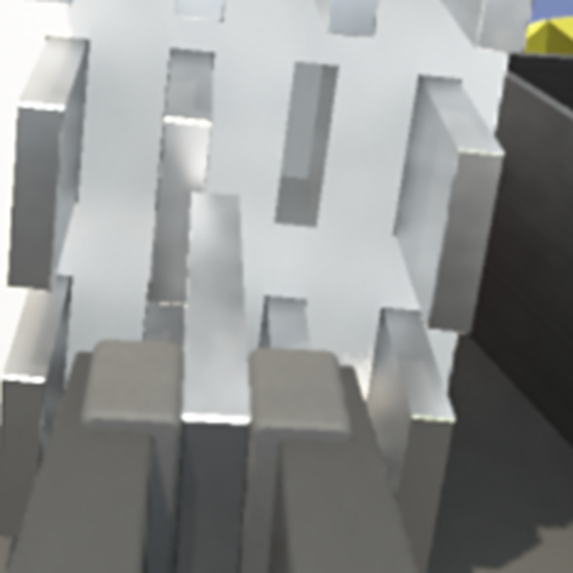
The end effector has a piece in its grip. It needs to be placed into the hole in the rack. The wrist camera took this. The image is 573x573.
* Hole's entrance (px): (305, 146)
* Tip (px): (210, 285)
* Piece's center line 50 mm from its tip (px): (209, 461)
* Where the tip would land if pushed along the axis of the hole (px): (210, 189)
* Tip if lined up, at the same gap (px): (323, 235)
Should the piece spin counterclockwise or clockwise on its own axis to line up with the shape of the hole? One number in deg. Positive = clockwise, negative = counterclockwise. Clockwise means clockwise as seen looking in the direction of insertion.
3
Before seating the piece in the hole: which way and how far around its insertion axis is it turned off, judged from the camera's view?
counterclockwise 3°
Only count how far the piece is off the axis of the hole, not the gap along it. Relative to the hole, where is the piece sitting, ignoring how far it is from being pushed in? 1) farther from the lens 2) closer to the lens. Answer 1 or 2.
1
